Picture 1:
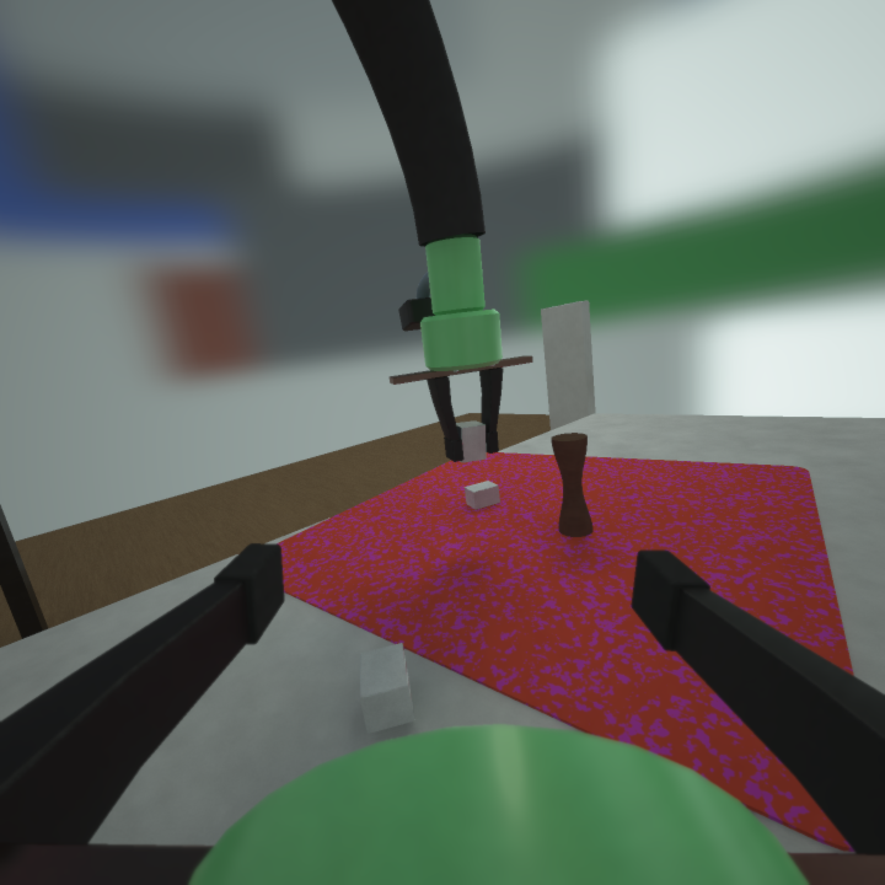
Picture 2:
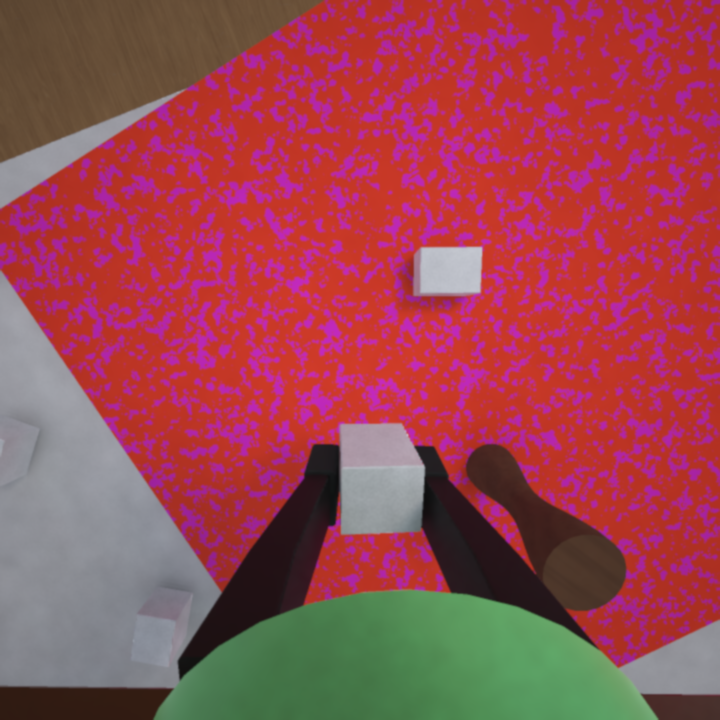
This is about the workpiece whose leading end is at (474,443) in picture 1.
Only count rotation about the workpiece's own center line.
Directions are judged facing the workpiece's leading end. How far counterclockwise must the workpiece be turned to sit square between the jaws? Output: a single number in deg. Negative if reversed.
4
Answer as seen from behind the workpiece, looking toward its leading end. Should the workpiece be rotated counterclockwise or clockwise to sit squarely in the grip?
clockwise
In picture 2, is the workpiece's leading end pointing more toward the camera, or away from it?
away
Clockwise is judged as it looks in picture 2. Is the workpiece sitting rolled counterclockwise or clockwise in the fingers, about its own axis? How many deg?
4° counterclockwise
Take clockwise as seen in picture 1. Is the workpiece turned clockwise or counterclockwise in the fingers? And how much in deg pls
4° clockwise
